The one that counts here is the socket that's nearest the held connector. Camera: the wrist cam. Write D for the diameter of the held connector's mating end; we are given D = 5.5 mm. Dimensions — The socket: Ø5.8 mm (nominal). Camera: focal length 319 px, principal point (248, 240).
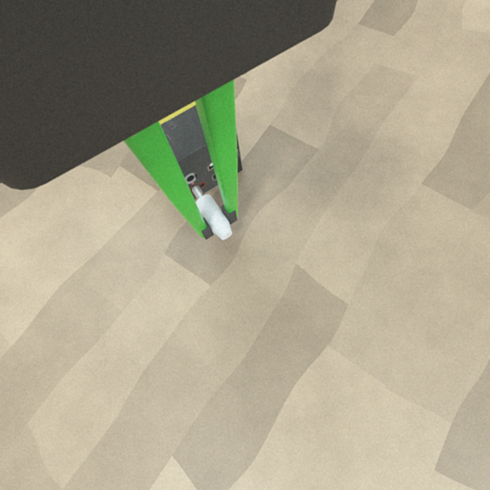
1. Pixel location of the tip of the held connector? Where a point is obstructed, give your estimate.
(195, 187)

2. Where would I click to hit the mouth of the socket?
(190, 178)

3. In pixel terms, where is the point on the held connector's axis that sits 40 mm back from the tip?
(226, 235)

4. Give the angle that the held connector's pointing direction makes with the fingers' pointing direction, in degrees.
89°

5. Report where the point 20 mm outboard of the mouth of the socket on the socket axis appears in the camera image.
(205, 200)

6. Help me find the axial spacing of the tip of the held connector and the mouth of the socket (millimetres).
8 mm

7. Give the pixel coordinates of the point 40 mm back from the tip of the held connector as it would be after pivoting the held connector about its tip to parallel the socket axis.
(227, 234)

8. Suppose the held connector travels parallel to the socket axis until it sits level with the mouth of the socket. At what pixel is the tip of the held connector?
(188, 179)
